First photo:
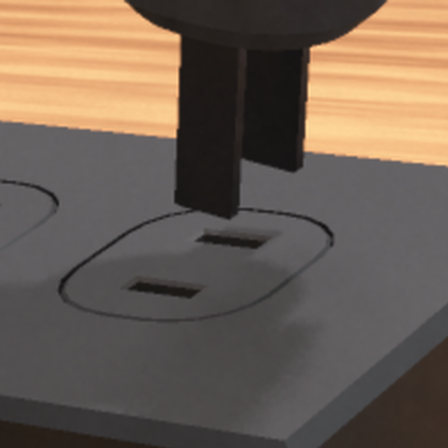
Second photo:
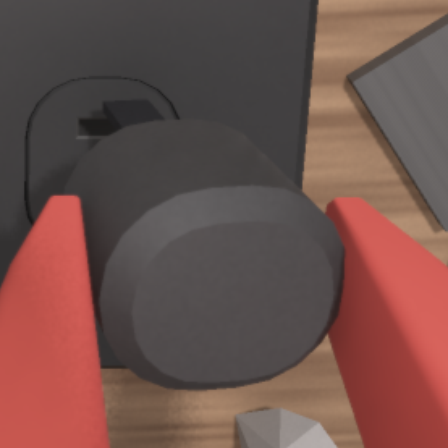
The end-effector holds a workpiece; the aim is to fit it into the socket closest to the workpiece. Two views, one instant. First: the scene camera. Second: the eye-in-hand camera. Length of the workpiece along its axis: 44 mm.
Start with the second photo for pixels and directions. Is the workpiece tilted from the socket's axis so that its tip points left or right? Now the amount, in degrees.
Left, 8.6 degrees
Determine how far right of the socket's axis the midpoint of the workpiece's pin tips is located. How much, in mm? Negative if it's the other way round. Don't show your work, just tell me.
+3.5
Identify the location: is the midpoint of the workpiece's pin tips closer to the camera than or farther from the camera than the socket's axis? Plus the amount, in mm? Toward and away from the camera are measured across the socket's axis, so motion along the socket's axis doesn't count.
Closer, 4.9 mm
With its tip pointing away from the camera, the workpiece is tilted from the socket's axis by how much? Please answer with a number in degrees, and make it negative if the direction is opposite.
-2.3
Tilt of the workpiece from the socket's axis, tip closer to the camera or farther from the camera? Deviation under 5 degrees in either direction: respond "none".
none
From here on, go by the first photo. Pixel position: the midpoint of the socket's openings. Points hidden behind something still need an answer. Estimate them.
(196, 262)
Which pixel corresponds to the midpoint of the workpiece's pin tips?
(239, 188)
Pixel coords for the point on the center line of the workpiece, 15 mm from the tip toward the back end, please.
(246, 44)
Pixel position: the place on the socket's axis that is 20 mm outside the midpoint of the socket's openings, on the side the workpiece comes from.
(176, 66)
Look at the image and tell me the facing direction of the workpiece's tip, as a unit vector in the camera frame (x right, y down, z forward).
[0.00, 0.85, 0.53]
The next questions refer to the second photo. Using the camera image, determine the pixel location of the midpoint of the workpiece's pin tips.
(122, 147)
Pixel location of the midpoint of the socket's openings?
(102, 169)
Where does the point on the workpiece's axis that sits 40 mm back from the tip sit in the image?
(220, 284)
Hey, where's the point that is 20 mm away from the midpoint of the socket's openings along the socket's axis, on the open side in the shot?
(115, 228)
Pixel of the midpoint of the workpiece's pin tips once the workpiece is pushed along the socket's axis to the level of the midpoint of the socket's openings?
(118, 132)
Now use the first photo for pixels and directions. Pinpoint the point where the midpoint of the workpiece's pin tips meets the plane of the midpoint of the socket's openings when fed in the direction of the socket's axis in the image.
(244, 243)
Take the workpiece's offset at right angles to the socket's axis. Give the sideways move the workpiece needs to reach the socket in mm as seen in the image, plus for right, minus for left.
-4.8 mm
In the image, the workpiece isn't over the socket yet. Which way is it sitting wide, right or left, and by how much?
Right, 4.8 mm
